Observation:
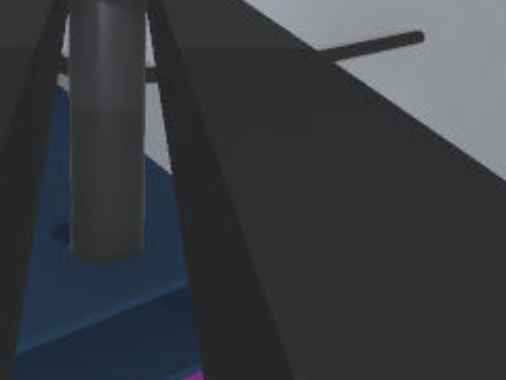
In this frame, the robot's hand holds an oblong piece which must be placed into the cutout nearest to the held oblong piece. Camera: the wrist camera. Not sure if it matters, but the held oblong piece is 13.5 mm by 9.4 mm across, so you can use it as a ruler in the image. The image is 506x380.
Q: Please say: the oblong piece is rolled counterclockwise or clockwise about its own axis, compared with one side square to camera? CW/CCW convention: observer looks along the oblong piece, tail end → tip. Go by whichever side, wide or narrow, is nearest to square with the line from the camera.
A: Counterclockwise
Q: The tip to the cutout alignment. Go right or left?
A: Left
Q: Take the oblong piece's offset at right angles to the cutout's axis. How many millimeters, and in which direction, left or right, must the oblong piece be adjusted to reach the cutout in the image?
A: 4.0 mm, left
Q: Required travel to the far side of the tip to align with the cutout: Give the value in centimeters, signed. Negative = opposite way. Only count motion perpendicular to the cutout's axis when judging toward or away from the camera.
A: 0.69
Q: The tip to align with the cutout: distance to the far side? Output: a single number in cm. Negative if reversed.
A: 0.69
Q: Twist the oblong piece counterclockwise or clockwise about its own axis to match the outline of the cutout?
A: Counterclockwise
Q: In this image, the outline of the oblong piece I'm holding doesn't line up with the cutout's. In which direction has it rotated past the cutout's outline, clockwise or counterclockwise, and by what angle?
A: Clockwise, 15°.
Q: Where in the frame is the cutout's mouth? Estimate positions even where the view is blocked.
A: (86, 225)
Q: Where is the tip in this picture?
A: (107, 246)
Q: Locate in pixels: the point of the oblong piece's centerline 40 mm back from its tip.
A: (107, 41)
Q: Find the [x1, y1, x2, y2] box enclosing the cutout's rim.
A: [50, 207, 121, 244]
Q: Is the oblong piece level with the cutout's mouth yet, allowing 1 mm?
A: Yes
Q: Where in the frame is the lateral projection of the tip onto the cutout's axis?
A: (86, 224)
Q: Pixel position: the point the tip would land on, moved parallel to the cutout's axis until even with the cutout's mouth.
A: (107, 247)
